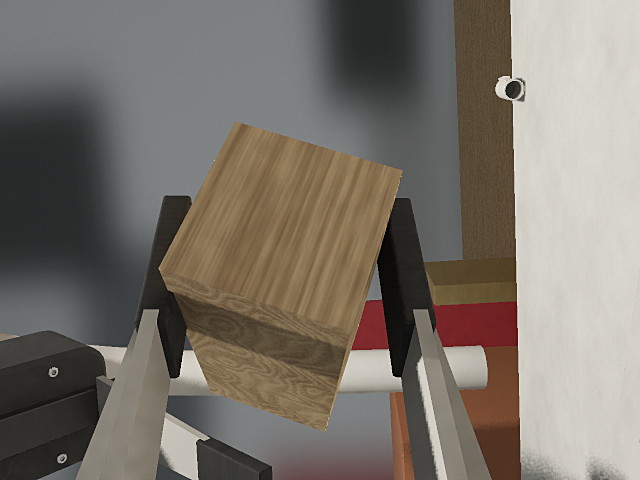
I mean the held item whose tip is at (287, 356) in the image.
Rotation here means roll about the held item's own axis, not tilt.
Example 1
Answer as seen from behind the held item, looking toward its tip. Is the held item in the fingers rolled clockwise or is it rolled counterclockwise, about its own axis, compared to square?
clockwise
